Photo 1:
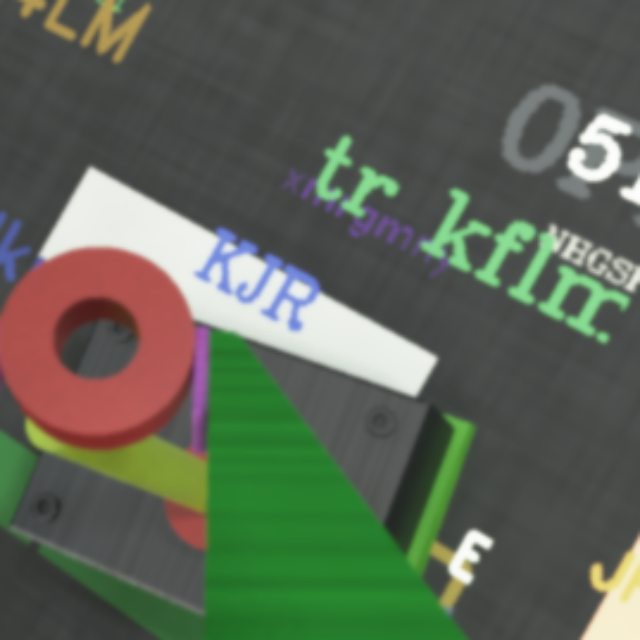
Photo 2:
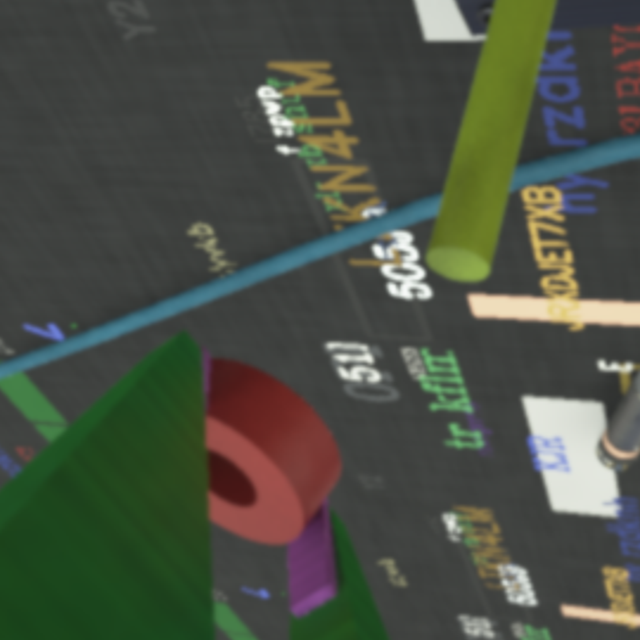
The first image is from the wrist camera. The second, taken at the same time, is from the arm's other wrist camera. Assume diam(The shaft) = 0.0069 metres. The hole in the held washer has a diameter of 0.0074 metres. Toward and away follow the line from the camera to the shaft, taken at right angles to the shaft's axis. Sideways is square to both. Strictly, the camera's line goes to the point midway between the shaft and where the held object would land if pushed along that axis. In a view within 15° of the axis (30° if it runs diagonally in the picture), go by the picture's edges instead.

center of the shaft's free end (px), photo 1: [53, 420]
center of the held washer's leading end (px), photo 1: [102, 359]
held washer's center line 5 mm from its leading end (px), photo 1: [98, 343]
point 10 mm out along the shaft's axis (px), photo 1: [11, 401]
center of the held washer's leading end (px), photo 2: [262, 424]
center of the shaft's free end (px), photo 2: [457, 264]
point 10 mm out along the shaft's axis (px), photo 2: [436, 346]
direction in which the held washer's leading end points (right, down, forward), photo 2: [0.54, -0.64, 0.55]
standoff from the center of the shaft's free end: 0.0282 m
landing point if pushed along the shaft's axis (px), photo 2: [342, 169]
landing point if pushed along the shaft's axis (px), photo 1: [209, 421]

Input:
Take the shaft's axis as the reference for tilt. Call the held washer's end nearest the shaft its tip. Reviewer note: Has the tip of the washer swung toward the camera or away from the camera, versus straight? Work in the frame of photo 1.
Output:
The tip has swung 17° away from the camera.

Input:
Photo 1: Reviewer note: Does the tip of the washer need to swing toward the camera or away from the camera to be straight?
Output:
The tip needs to swing 17° toward the camera.

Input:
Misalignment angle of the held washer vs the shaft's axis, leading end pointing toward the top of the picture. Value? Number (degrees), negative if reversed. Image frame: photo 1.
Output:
-11

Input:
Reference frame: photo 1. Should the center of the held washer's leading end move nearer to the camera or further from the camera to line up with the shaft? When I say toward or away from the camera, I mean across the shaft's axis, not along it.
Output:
further
